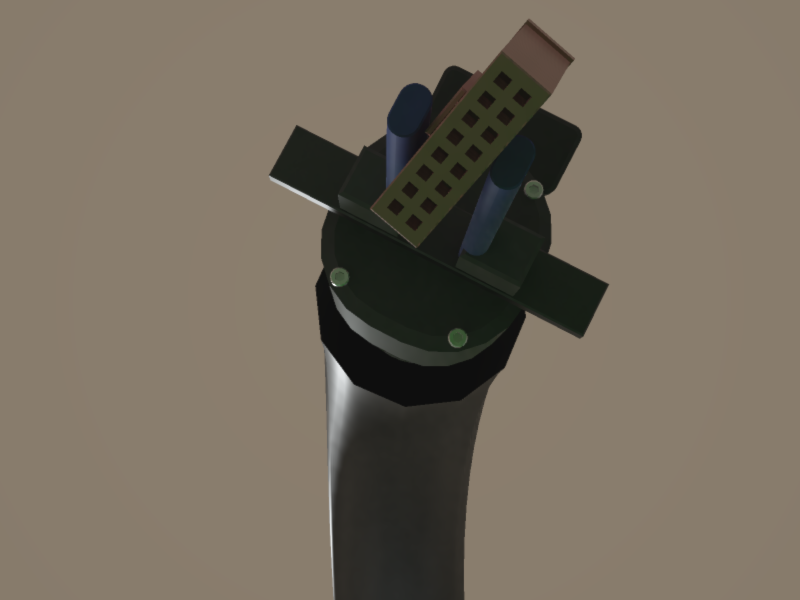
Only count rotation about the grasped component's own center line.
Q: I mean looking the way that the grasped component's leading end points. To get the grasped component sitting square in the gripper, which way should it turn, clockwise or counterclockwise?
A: Clockwise
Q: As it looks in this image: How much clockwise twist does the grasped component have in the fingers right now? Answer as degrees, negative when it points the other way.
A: +14
